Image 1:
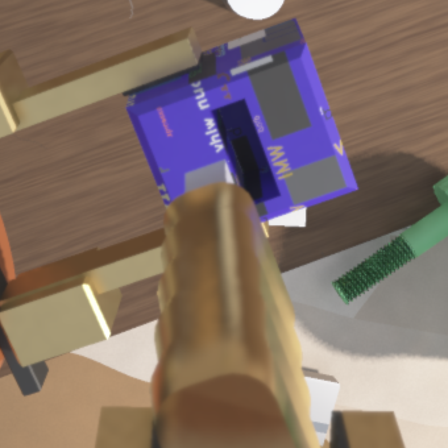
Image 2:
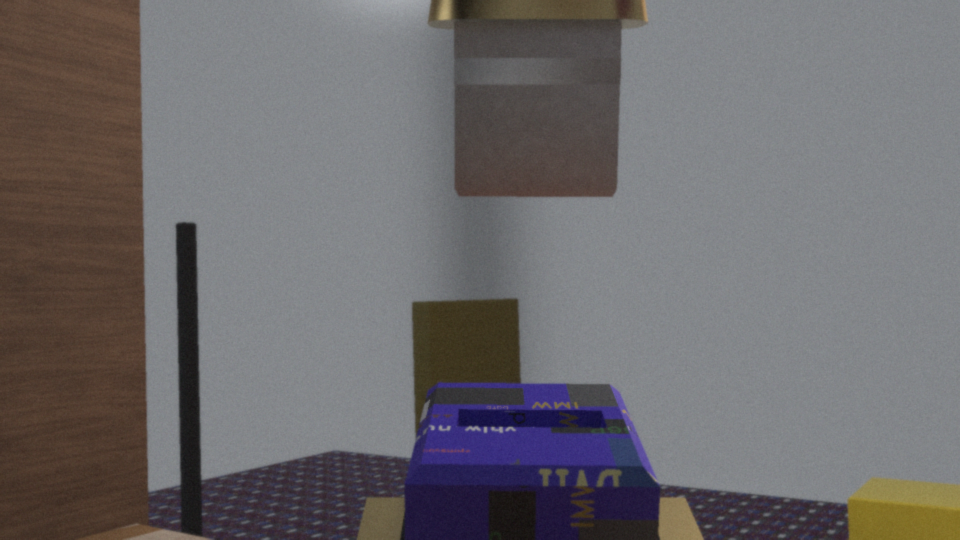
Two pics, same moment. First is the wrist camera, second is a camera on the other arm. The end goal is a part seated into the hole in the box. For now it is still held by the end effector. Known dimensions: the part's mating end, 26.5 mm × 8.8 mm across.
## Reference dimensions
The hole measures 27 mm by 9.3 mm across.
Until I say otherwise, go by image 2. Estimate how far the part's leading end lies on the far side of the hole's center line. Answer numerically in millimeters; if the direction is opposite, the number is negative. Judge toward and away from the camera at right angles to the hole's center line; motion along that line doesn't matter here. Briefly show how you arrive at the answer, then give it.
Image 2: tip at (534, 194), hole at (530, 418)
Image 1: tip at (226, 219), hole at (245, 153)
Let g be the gap along the axis, d the offset away from image 2's camera, and s the offset to the right in image 2
s ≈ 0.1 mm
In image 2 it looks 37.2 mm out along the axis: 0.94 g + 0.34 d = 37.2
In image 1 it looks -5.7 mm across the axis (right is positive): 0.98 d + 0.19 s = -5.7
Solving: g = 41.7 mm, d = -5.8 mm
So: -5.8
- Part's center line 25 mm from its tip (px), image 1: (229, 265)
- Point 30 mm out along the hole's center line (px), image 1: (250, 193)
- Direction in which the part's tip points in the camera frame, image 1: [0.00, -0.26, 0.96]
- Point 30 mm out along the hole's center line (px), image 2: (532, 257)
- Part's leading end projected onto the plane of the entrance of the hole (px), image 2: (531, 429)
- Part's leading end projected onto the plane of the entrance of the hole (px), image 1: (223, 161)
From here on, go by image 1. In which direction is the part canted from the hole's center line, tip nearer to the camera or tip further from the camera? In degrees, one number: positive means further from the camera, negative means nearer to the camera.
0
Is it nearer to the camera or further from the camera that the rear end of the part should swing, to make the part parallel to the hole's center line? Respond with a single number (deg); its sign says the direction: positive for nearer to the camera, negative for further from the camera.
0
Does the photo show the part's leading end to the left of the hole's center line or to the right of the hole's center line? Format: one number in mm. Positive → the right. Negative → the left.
-5.6
